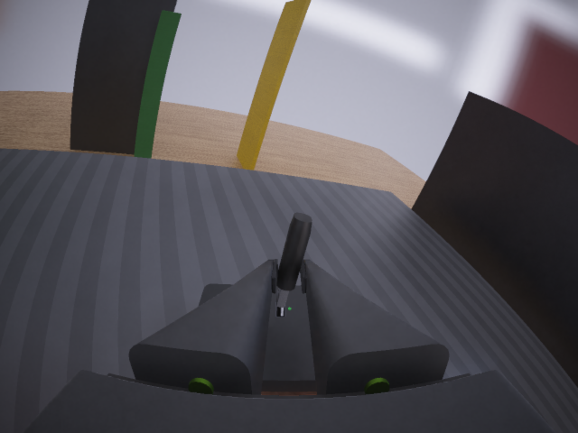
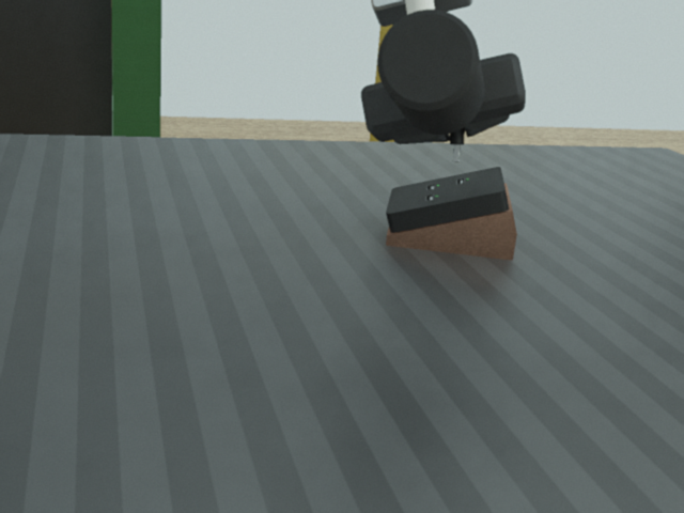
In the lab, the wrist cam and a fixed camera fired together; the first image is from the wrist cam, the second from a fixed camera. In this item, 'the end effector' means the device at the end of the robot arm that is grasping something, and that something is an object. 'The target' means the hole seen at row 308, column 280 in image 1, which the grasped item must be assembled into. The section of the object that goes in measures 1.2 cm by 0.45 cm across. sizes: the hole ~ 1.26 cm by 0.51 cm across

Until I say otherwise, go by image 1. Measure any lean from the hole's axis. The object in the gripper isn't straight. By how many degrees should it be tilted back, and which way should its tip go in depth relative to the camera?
12°, tip away from the camera
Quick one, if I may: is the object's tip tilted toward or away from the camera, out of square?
Toward
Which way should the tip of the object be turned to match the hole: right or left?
Right
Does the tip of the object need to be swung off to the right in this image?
Yes.
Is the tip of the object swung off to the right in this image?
No.
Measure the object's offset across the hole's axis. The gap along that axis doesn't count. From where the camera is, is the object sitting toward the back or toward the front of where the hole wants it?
front
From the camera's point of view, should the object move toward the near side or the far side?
Toward the far side.
